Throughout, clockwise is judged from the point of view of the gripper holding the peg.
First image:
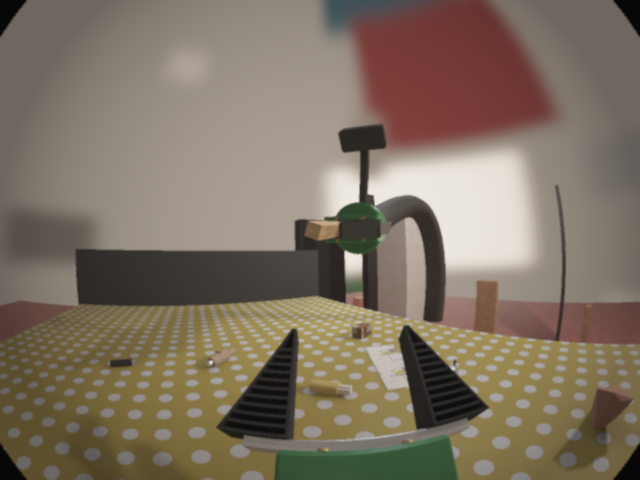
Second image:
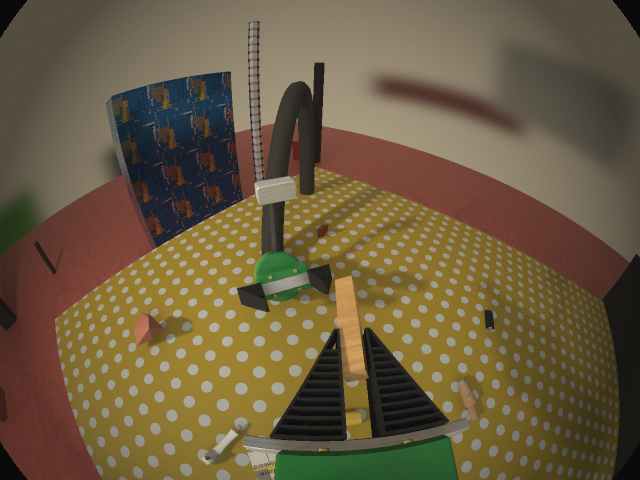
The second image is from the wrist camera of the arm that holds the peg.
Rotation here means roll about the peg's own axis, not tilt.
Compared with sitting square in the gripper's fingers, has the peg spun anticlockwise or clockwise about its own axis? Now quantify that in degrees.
anticlockwise, 19°
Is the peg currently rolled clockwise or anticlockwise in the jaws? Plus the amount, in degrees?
anticlockwise, 19°
